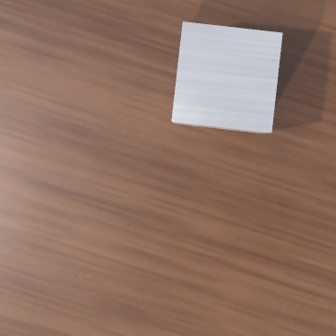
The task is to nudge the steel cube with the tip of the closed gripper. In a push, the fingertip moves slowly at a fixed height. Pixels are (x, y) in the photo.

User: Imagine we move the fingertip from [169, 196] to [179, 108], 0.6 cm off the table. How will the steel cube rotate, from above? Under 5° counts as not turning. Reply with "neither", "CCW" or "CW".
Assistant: CW
